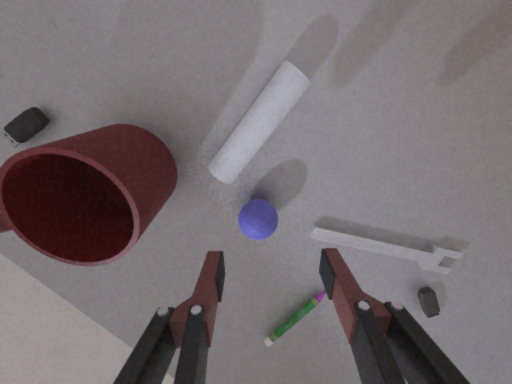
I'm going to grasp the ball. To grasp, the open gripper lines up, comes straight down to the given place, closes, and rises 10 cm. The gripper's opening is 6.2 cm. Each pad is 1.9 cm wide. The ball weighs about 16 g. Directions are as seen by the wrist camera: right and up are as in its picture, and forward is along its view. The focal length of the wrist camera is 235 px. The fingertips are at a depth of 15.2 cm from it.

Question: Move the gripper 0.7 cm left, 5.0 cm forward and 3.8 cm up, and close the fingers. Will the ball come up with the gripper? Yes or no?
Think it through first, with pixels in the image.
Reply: Open fingertips: (224, 200) and (296, 199)
Their height above the table: 2.3 cm
Way in: clear.
The fingers overlap it by 0.9 cm from their tips.
They only catch its edge, so the first finger pushes it aside.
Answer: No

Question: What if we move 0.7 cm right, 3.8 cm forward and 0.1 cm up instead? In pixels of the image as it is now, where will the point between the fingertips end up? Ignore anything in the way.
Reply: (277, 245)

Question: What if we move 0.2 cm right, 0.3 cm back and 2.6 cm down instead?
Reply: (274, 303)
